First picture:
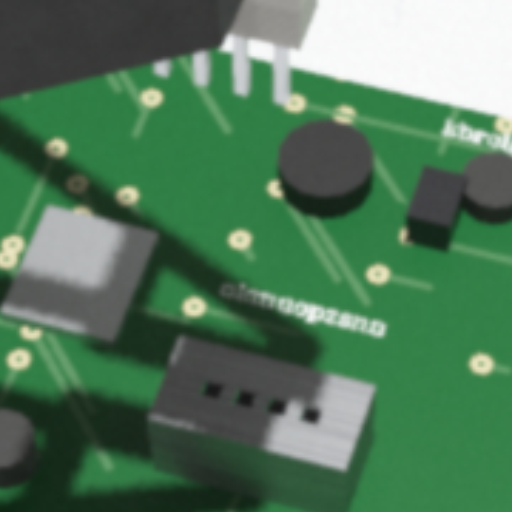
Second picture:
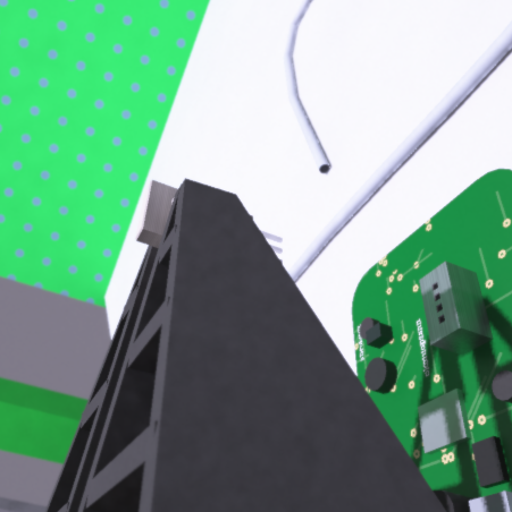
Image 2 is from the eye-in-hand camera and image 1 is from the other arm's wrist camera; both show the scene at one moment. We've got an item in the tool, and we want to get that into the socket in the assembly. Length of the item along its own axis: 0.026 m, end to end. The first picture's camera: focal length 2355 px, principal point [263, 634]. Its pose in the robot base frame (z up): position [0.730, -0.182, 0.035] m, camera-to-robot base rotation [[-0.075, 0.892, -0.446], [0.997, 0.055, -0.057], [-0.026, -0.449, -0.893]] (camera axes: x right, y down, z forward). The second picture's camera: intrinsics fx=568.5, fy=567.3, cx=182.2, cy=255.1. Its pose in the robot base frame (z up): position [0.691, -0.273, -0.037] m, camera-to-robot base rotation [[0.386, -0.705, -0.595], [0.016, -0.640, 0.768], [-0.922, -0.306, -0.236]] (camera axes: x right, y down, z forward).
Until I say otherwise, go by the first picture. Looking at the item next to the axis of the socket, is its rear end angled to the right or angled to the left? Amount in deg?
0°
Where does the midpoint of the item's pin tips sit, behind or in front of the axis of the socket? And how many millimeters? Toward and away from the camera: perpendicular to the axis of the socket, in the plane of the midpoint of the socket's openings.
behind, 1.1 mm
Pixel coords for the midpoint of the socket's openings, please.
[261, 401]
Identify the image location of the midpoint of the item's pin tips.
[222, 84]
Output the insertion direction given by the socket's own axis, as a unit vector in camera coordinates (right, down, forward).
[0.03, 0.45, 0.89]
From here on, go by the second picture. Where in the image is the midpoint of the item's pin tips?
[281, 257]
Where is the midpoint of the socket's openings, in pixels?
[438, 302]
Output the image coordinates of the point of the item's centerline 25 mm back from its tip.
[151, 211]
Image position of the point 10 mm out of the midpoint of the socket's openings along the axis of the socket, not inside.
[395, 287]
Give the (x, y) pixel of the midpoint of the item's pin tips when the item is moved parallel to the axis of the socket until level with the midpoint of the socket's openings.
[437, 310]
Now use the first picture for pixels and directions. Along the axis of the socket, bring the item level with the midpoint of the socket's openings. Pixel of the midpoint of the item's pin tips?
[242, 390]
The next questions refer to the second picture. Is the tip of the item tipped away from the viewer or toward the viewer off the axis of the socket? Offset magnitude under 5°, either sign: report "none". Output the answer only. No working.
none
